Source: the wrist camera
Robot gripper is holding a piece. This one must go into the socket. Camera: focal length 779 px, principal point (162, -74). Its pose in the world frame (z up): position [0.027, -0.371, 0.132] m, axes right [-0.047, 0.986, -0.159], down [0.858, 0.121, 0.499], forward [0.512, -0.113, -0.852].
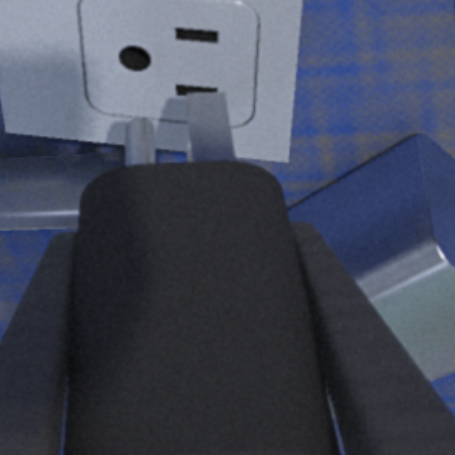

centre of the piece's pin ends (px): (174, 124)
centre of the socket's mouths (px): (167, 61)
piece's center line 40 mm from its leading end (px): (192, 356)
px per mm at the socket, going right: 5.7
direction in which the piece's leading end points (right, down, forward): [-0.04, -0.50, 0.87]
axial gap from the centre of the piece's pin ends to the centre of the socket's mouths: 9.7 mm
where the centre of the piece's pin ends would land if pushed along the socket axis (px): (182, 85)
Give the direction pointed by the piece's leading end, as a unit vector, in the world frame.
[0.02, -0.20, -0.98]
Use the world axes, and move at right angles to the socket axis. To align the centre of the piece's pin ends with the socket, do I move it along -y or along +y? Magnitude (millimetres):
-y, 3.0 mm
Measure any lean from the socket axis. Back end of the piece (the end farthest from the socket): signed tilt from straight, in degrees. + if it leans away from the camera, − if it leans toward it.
-2°
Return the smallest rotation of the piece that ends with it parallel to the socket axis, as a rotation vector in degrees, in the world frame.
[11, 1, 0]
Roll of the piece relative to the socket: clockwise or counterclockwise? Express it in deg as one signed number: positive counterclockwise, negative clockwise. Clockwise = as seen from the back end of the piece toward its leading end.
0
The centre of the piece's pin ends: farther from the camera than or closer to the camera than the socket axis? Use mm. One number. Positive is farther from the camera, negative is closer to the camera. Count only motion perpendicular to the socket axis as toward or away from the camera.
4.7
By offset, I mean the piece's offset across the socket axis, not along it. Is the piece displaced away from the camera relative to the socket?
Yes
